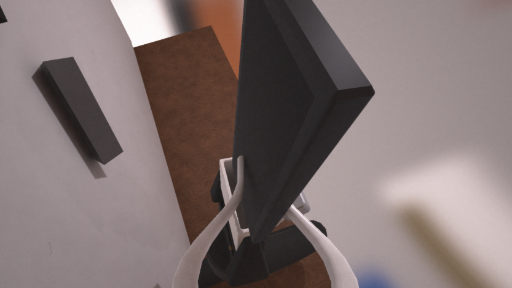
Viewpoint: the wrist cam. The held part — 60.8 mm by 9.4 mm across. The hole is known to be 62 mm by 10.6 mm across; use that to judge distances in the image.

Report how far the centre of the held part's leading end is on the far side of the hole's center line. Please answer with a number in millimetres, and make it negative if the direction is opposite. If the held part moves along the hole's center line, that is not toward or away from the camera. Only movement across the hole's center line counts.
-13

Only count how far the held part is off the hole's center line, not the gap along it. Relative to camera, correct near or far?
Far

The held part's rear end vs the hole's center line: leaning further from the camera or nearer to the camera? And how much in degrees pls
7° nearer

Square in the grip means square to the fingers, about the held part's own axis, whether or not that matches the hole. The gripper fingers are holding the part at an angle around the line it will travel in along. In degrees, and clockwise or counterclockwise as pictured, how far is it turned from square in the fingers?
13 degrees, counterclockwise

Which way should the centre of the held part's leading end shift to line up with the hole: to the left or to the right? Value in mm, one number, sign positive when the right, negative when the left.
-8

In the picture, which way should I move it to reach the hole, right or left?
left

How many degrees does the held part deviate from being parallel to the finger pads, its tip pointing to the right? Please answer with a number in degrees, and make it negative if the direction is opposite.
-3

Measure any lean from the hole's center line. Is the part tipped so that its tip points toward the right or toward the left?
Its tip points toward the left.

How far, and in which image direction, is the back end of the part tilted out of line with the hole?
2° to the right

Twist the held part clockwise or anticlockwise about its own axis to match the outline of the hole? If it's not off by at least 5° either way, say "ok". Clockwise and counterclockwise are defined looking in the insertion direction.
ok

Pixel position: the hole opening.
(237, 190)

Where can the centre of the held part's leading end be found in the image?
(247, 199)

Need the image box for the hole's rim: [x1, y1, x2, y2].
[223, 159, 255, 229]

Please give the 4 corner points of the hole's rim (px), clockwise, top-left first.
(223, 161), (235, 159), (255, 226), (240, 229)

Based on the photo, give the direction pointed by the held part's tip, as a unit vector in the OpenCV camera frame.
[-0.06, 0.49, 0.87]

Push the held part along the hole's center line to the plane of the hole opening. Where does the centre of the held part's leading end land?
(246, 207)
